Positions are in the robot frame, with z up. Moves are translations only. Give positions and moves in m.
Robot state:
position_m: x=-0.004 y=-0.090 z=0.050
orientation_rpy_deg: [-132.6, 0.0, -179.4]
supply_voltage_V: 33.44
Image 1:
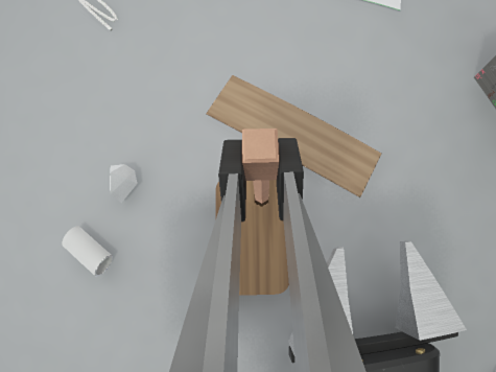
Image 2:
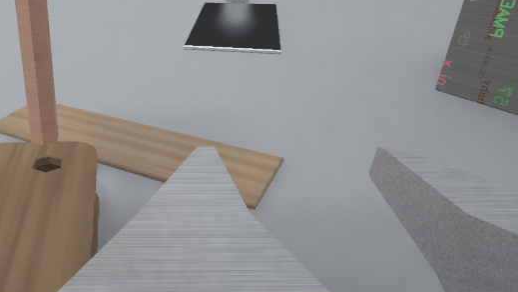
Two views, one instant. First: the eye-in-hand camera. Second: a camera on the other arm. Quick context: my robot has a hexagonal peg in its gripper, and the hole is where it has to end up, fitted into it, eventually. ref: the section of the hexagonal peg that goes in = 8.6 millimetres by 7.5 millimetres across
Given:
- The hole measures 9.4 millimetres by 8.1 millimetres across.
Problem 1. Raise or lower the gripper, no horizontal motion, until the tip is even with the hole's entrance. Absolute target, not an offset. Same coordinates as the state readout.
x=-0.004 y=-0.090 z=0.042
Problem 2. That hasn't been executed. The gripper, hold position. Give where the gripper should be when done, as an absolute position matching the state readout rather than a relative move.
x=-0.004 y=-0.090 z=0.050
